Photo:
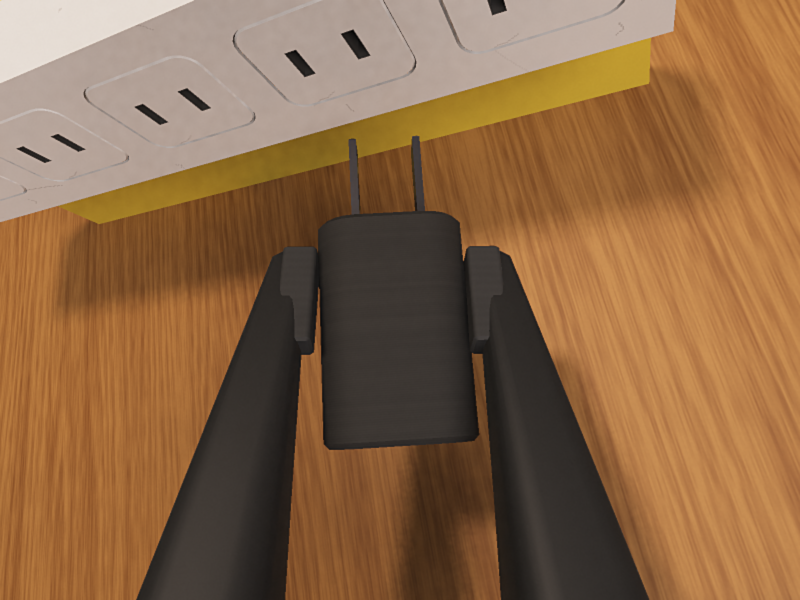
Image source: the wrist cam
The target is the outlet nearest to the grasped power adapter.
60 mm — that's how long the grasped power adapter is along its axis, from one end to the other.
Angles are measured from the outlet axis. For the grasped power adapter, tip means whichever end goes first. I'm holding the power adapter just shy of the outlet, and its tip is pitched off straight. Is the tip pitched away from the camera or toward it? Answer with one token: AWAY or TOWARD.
TOWARD
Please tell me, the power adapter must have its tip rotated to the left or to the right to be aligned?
To the right.
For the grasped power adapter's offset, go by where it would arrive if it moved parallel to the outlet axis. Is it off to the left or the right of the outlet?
right
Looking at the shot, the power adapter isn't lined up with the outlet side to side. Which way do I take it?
Left
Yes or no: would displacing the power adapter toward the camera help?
Yes
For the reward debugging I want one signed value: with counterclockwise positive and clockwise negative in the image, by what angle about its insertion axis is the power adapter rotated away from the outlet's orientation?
-24°
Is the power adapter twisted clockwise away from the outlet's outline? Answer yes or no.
Yes
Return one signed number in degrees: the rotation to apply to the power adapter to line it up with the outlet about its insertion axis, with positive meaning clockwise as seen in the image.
-24
